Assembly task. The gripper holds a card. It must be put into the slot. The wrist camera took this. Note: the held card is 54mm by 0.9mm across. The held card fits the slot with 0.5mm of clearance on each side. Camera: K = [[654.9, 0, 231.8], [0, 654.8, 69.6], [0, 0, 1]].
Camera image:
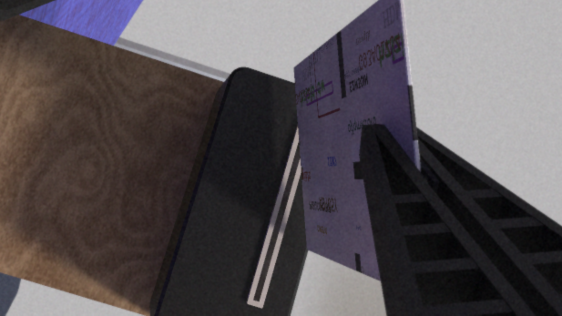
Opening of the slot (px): (282, 209)
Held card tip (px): (301, 156)
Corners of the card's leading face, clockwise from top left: (293, 72), (296, 72), (309, 244), (306, 244)
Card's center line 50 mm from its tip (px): (351, 148)
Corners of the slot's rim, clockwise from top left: (303, 122), (309, 124), (259, 300), (253, 298)
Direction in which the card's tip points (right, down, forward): [-0.12, 0.17, 0.98]
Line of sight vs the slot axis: 12.0°

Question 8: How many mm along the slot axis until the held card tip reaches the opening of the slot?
Hard to tell from nearly end-on: roughly 0 to 19 mm. A look from the side would help.
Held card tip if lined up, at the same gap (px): (285, 209)
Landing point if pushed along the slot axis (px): (298, 157)

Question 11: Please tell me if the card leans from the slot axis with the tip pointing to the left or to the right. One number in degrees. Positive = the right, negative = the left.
0.4

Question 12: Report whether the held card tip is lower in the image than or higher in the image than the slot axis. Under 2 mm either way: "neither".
Higher

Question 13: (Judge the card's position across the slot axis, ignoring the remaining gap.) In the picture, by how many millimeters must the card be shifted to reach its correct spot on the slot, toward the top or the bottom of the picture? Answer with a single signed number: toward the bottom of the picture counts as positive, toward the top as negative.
+16 mm

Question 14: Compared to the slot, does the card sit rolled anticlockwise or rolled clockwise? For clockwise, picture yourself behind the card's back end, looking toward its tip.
Anticlockwise
